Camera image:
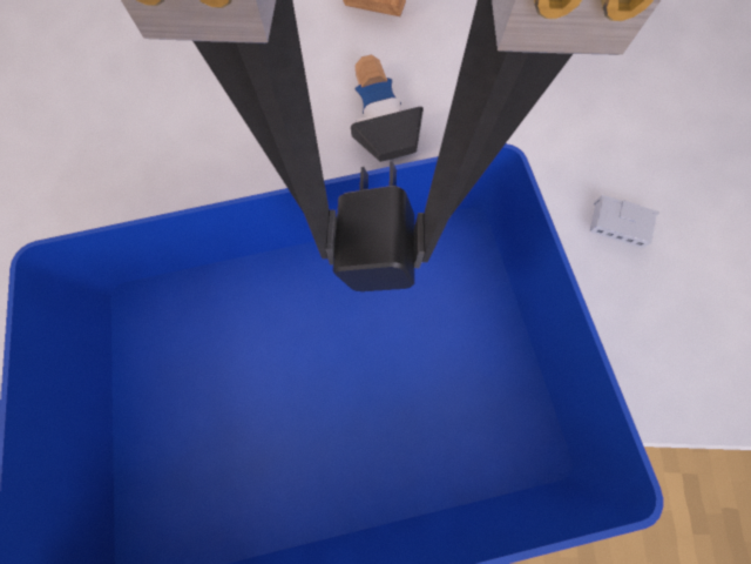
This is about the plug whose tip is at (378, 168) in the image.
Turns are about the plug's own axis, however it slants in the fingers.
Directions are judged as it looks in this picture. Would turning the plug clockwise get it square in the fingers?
yes
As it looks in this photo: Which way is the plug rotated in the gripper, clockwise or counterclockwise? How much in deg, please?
18° counterclockwise
